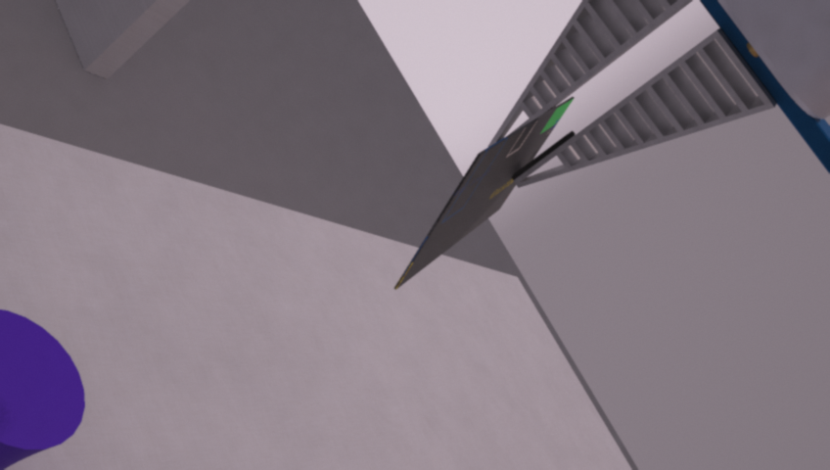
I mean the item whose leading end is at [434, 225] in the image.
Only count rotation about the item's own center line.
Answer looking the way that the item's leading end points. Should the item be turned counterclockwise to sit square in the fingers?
Yes
